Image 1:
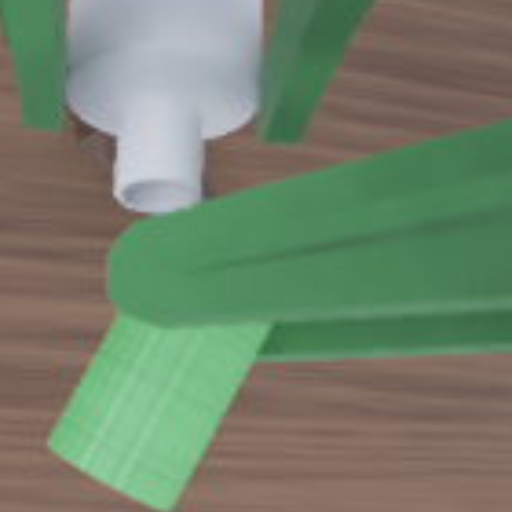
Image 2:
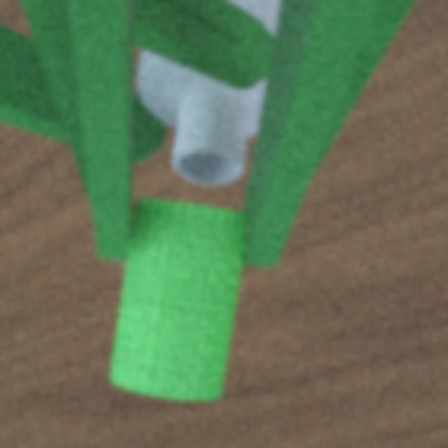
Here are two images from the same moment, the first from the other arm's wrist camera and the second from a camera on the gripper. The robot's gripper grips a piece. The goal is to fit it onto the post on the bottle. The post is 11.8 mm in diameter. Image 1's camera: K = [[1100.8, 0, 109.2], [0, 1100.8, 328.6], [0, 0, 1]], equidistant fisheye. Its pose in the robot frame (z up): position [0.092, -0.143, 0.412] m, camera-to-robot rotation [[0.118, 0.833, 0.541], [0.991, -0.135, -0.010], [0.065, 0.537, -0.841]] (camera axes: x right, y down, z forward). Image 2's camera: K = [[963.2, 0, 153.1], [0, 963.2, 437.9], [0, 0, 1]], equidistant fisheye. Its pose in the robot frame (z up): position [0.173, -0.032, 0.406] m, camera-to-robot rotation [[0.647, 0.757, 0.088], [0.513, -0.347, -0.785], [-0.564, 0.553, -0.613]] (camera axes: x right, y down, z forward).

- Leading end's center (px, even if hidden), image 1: x=219, y=276
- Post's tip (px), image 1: x=157, y=196
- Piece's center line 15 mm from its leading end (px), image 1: x=161, y=380
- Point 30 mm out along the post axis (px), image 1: x=147, y=412
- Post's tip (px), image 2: x=208, y=167
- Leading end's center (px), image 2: x=193, y=204
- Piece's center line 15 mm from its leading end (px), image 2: x=179, y=300
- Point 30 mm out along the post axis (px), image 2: x=189, y=329
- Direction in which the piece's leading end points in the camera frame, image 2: [0.15, -0.96, -0.24]
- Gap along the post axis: 14 mm
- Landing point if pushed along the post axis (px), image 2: x=202, y=131
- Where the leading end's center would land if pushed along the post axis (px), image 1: x=221, y=178
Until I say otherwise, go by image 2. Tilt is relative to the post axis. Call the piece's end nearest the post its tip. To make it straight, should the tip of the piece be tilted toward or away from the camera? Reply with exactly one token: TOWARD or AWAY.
AWAY
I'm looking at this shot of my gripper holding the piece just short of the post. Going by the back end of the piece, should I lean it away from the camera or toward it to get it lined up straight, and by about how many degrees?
Toward the camera, 30°
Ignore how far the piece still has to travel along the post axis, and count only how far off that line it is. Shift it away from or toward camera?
Away
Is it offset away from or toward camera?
Toward
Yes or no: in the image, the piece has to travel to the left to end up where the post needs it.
No
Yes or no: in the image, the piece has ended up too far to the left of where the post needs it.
Yes
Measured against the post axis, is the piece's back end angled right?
No
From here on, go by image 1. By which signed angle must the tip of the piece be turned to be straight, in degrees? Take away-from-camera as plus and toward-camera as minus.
+14°
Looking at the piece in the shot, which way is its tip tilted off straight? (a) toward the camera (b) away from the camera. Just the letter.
a
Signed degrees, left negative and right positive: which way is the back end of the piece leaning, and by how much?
-27°
